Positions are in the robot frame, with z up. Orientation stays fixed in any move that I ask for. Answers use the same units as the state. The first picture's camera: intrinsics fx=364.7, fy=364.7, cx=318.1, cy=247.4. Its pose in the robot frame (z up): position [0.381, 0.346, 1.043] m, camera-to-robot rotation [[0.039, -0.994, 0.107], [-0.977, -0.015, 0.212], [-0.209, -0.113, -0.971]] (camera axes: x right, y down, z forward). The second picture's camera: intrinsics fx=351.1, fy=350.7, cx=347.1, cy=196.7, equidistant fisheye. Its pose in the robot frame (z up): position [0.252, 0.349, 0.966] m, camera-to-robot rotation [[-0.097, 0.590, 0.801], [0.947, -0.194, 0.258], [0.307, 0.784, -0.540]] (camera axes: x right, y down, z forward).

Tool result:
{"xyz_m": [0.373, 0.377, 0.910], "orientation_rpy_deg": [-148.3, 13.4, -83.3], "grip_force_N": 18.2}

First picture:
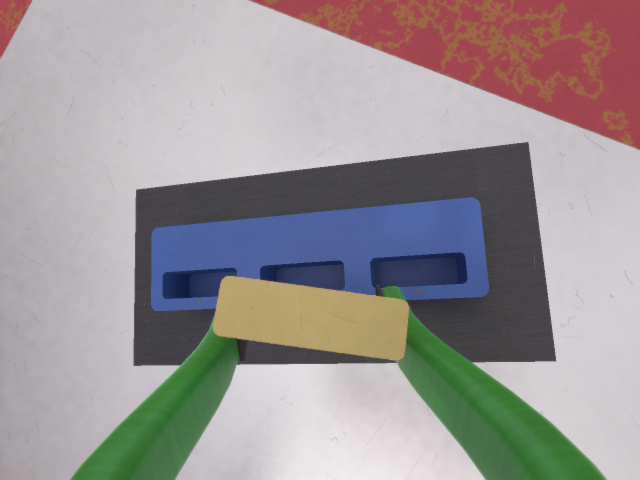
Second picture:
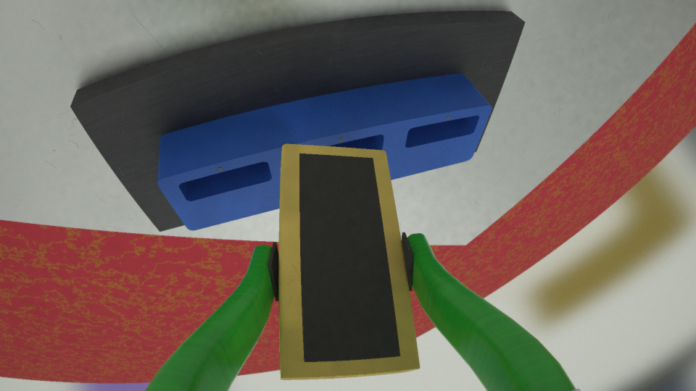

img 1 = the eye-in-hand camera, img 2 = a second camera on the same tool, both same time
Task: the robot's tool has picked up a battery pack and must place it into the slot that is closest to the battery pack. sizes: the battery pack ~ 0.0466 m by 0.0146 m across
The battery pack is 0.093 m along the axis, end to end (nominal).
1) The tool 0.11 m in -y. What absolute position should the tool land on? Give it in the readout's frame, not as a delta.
[0.373, 0.267, 0.910]

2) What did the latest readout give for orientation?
[-148.3, 13.4, -83.3]
